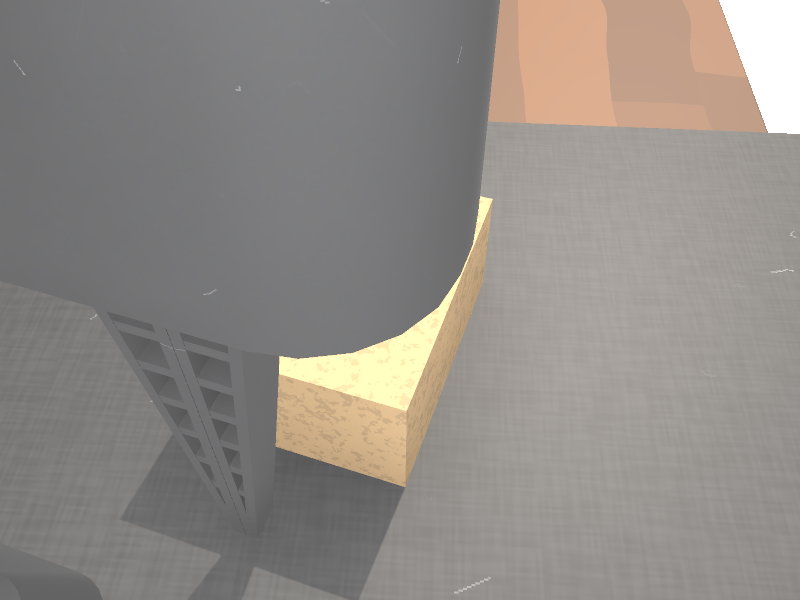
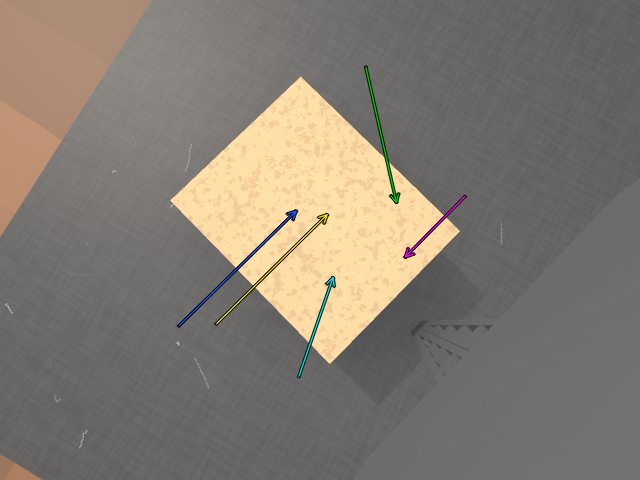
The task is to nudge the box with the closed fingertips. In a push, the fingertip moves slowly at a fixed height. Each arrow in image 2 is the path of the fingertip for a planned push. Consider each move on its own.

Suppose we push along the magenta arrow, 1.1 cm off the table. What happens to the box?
It slides, and turns clockwise by about 15° (seen from above).

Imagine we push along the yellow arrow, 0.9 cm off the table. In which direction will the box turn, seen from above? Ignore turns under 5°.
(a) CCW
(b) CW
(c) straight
c
